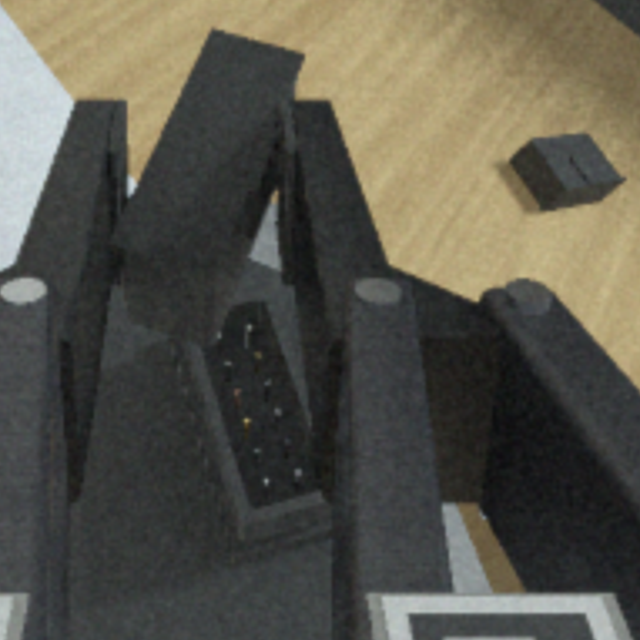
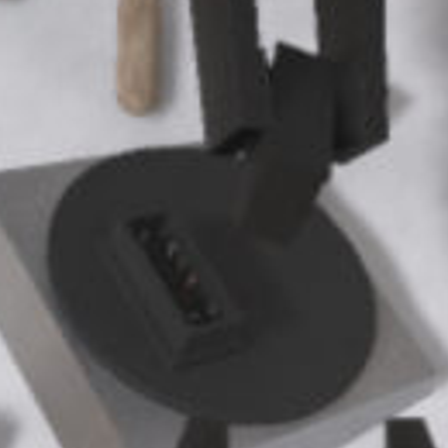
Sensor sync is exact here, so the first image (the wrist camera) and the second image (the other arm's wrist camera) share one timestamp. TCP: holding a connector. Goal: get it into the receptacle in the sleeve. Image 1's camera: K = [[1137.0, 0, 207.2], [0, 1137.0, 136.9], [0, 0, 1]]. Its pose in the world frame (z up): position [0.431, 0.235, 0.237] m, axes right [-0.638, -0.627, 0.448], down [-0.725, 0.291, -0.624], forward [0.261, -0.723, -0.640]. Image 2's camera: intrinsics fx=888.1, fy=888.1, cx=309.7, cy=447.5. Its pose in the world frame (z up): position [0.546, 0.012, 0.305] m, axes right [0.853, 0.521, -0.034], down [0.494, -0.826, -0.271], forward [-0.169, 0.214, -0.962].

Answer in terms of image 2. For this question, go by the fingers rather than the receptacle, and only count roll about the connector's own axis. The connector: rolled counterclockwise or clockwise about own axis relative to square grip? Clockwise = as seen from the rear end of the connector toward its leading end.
clockwise
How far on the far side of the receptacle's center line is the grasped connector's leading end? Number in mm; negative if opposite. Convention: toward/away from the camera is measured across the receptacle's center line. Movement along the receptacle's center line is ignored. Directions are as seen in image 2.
-3.7
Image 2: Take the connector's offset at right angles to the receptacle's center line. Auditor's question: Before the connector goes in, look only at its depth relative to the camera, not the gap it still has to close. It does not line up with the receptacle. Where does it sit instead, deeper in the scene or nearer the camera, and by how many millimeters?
Nearer the camera, 3.7 mm
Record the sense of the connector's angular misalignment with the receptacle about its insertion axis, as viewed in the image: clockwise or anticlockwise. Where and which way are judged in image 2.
clockwise
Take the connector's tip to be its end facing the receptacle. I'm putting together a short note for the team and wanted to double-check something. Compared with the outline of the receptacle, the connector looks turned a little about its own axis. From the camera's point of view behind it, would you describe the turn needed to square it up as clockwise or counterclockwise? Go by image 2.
Counterclockwise
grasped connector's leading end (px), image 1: (211, 231)
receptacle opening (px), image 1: (257, 398)
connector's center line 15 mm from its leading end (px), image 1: (212, 179)
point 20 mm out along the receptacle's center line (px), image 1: (260, 351)
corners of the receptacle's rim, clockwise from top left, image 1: (190, 316), (263, 297), (331, 487), (250, 511)
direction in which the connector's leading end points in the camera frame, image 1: [0.00, 0.58, 0.81]
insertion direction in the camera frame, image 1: [0.01, 0.59, 0.81]
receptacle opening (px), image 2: (180, 268)
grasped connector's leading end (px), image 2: (267, 183)
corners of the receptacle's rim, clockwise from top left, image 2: (125, 220), (170, 212), (235, 316), (191, 328)
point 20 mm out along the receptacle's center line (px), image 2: (199, 220)
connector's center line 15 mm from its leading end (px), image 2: (288, 137)
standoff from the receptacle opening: 44.7 mm
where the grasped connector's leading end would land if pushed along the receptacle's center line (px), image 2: (214, 294)
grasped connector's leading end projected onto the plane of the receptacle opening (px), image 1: (213, 352)
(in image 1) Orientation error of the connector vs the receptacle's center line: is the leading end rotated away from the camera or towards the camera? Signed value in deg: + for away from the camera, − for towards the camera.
0
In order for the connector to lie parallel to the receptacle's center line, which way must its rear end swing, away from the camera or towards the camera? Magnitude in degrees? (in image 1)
0°
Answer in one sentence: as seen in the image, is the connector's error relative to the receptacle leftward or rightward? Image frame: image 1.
Its error is leftward.
